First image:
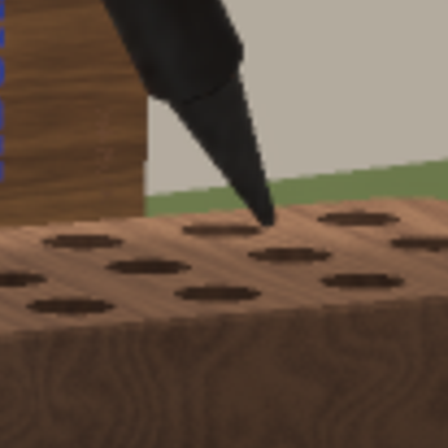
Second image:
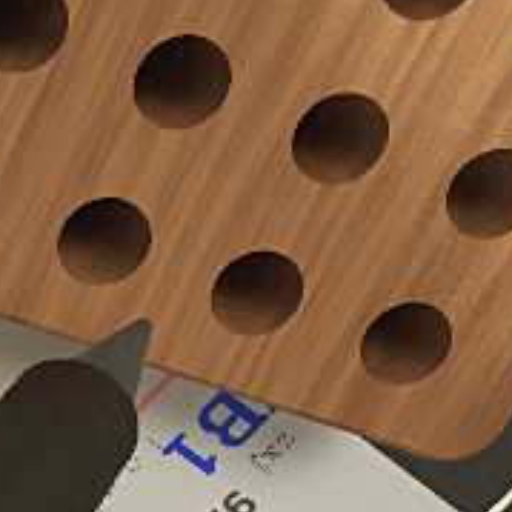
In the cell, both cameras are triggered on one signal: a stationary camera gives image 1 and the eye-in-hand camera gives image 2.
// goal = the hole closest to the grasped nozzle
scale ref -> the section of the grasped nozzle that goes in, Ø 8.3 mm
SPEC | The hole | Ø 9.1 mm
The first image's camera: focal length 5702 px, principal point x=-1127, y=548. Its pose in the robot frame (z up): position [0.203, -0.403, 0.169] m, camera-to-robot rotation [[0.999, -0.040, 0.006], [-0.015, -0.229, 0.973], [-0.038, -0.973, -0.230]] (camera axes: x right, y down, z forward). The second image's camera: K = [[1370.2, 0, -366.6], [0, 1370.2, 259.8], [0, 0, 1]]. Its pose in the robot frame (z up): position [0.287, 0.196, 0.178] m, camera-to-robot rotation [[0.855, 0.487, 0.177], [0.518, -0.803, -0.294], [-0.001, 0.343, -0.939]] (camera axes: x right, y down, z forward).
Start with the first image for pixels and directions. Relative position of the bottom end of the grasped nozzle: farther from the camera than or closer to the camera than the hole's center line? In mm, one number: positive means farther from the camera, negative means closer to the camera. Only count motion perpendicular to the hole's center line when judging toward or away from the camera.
-2.6
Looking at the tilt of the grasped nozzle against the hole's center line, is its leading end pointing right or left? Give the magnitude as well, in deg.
Right, 21°
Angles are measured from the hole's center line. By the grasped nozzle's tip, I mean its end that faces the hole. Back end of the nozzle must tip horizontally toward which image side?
Right
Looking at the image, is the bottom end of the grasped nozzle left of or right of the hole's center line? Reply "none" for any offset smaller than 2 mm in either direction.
Right
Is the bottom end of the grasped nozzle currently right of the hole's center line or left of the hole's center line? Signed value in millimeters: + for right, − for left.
5.1
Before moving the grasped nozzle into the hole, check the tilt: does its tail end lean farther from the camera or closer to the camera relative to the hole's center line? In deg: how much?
Closer, 27°
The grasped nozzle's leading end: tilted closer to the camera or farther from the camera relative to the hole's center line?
Farther
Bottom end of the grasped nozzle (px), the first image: x=269, y=222
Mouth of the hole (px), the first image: x=217, y=293
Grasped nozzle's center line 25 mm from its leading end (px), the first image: x=180, y=39
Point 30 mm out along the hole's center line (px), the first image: x=222, y=8
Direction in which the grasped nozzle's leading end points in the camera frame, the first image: [0.48, 0.71, 0.51]
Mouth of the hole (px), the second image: x=104, y=242
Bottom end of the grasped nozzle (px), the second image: x=143, y=326
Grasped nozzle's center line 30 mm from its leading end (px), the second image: x=35, y=466
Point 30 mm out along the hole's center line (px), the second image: x=230, y=371
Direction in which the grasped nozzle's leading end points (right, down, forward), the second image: [0.56, -0.32, 0.77]
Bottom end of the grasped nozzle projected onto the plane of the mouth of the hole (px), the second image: x=115, y=294
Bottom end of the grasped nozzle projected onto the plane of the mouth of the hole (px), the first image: x=267, y=299
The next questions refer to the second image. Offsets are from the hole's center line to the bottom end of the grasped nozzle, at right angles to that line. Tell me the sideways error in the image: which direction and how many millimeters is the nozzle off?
Right, 1.7 mm
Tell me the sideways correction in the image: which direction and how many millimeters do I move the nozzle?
Left, 1.7 mm
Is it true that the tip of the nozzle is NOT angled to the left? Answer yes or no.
yes
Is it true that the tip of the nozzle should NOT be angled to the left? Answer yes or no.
no
